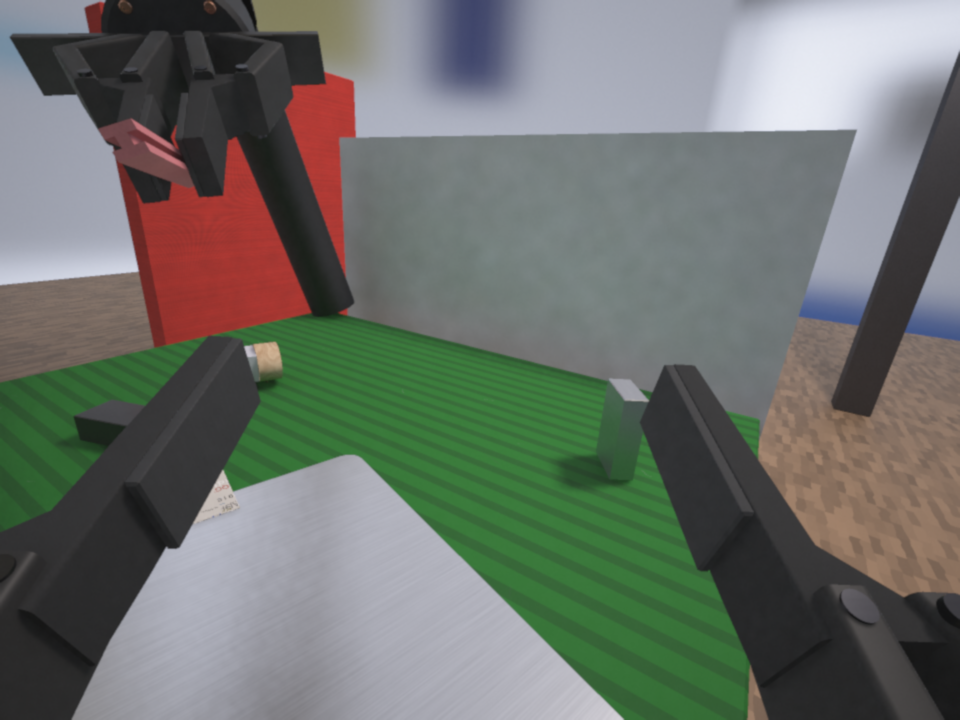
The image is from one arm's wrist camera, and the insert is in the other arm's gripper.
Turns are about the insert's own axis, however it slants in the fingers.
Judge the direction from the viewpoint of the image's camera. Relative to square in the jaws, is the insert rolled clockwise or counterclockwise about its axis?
Counterclockwise

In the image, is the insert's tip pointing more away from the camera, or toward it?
Toward
